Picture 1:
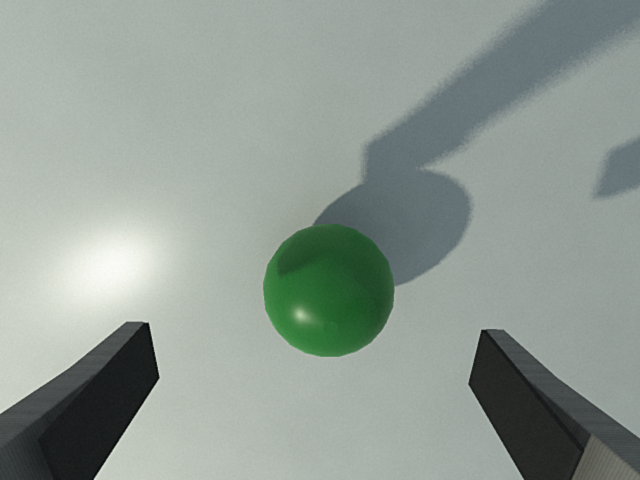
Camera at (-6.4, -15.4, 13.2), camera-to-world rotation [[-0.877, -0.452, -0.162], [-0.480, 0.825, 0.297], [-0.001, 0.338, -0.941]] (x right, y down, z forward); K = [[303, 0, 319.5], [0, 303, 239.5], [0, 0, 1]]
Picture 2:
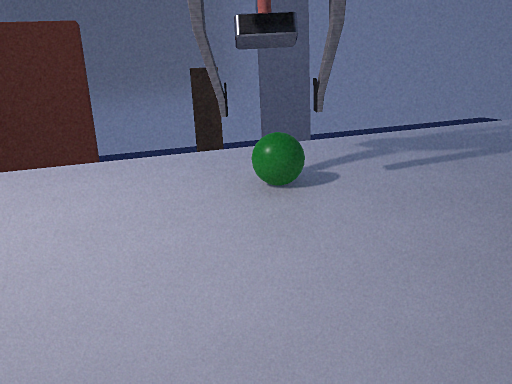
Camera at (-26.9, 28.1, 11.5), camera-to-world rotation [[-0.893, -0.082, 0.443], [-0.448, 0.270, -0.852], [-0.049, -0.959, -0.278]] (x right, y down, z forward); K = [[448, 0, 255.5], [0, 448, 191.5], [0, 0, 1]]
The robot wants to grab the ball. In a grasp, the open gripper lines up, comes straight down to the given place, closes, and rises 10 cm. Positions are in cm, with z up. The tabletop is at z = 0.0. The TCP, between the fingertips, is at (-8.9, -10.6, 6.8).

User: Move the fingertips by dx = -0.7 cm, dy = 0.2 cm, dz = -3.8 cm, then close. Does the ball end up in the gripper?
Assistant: Yes.
